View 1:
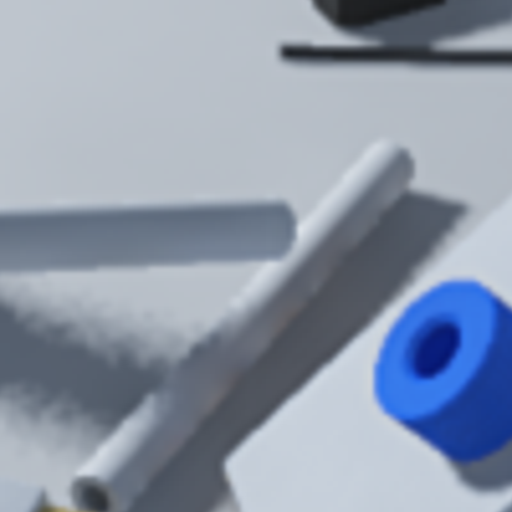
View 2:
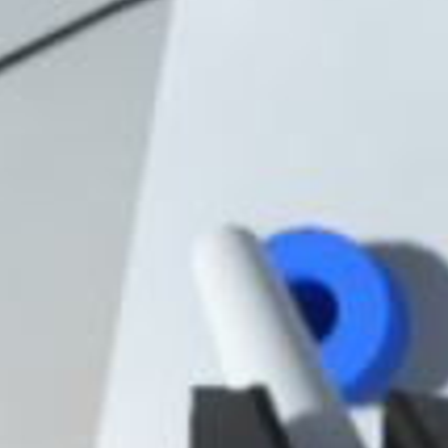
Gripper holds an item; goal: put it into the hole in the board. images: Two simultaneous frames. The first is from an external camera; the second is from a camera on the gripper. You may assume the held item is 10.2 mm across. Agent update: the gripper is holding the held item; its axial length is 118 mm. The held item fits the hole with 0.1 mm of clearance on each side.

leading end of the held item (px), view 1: (273, 228)
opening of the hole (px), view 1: (432, 347)
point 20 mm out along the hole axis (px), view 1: (350, 285)
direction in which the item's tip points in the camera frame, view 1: [0.74, 0.04, 0.68]
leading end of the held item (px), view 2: (230, 261)
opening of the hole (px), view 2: (304, 310)
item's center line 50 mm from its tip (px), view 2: (270, 360)
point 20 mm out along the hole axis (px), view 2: (267, 286)
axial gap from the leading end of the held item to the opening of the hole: 38.1 mm
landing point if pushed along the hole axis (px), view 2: (304, 310)
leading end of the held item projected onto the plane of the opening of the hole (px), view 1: (432, 347)
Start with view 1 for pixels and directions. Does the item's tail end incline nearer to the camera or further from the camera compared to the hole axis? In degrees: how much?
nearer, 19°
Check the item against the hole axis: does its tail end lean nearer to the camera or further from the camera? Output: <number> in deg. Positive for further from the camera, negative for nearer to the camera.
-19
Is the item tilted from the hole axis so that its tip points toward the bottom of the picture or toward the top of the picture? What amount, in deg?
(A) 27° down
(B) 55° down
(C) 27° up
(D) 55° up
C
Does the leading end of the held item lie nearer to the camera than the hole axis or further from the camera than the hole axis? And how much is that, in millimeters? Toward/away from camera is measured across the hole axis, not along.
0.0 mm
